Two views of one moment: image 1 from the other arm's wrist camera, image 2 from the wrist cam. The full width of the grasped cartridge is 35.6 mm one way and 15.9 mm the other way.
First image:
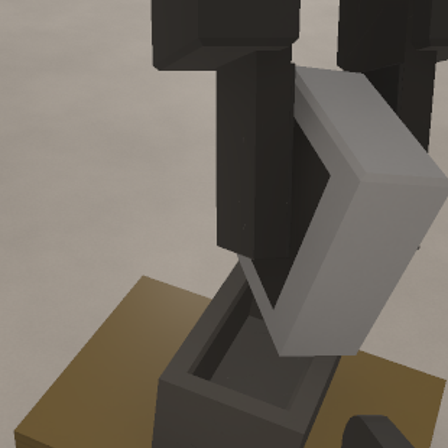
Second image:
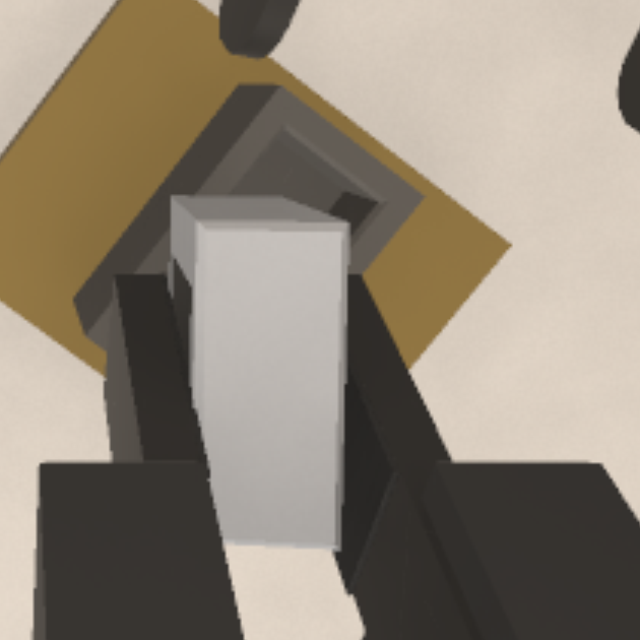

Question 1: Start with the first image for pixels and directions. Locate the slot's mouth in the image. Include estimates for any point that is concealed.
[271, 328]
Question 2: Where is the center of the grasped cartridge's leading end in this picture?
[286, 295]
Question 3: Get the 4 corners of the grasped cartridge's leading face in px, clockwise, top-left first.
[233, 243], [292, 245], [347, 355], [280, 355]
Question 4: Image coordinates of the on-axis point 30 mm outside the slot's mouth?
[305, 193]
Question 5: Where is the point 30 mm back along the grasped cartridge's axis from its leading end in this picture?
[343, 164]
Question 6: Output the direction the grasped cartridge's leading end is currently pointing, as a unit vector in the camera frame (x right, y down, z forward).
[-0.19, 0.65, 0.73]
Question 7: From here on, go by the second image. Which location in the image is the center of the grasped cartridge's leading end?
[222, 315]
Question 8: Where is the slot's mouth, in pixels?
[253, 267]
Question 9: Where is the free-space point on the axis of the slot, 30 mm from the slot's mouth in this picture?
[324, 319]
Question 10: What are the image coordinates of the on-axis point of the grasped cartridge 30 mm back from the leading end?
[256, 367]
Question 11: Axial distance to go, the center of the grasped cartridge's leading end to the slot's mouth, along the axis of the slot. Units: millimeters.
2.4 mm
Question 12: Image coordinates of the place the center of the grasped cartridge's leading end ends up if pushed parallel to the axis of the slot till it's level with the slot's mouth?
[219, 311]
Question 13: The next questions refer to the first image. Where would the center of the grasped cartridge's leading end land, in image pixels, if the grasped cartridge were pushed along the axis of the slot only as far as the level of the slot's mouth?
[284, 304]
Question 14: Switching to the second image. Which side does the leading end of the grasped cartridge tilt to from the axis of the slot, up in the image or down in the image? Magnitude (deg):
Down, 3°
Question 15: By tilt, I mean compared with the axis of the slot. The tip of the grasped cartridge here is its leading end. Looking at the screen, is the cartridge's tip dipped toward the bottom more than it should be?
Yes
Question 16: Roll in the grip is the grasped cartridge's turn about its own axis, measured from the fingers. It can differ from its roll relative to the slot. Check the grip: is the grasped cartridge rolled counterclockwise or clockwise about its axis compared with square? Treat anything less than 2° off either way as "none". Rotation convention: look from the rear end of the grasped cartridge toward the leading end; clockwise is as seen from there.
none
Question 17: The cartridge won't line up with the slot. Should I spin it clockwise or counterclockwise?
Spin it 37° clockwise.
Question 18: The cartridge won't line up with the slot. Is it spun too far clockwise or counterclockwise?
It's spun 37° too far counterclockwise.
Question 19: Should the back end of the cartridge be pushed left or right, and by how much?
Right, 6°
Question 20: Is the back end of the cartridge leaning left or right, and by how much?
Left, 6°
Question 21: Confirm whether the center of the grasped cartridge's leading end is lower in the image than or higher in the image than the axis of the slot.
Lower
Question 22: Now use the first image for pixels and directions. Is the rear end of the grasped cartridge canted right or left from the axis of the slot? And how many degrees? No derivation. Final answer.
Right, 7°
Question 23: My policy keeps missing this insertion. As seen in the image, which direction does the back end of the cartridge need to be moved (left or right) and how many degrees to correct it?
Left, 7 degrees
